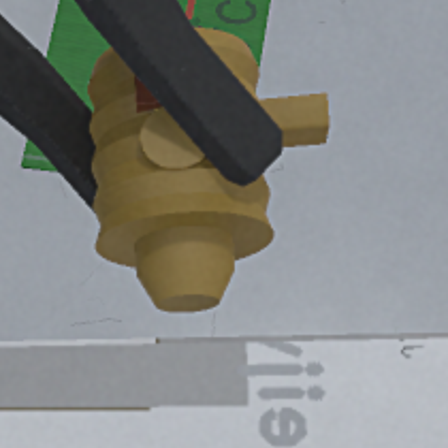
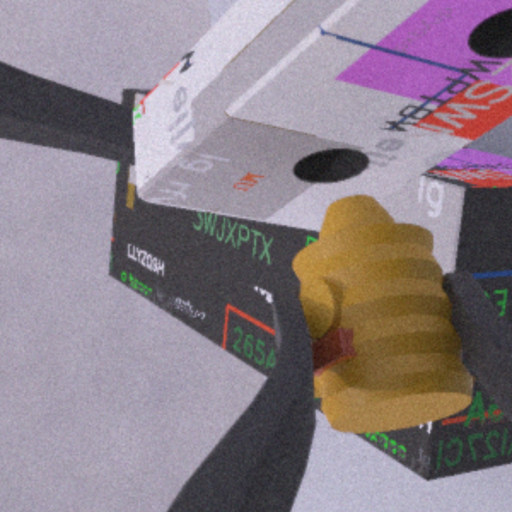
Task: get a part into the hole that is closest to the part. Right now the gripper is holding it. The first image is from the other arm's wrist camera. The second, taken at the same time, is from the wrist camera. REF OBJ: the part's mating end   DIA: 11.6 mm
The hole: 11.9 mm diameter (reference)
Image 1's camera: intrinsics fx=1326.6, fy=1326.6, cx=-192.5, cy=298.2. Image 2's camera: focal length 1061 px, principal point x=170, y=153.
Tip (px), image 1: x=187, y=303
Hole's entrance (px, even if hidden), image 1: x=228, y=378
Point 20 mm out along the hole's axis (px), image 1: x=222, y=217
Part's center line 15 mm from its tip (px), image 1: x=179, y=188
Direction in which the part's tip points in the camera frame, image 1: [-0.02, 0.95, -0.30]
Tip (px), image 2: x=351, y=205
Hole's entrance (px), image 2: x=331, y=166
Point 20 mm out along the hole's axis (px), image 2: x=349, y=284
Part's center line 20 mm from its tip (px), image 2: x=381, y=331
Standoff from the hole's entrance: 9 mm
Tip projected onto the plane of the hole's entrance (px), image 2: x=342, y=153
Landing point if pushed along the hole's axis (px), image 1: x=189, y=377

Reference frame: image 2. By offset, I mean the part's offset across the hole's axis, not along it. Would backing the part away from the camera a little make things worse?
No

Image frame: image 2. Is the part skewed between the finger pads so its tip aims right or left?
Left

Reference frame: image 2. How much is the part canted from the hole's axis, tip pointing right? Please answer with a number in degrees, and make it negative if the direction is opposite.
-4

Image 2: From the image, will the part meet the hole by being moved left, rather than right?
Yes

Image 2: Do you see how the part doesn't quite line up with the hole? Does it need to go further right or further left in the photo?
It needs to go further left.
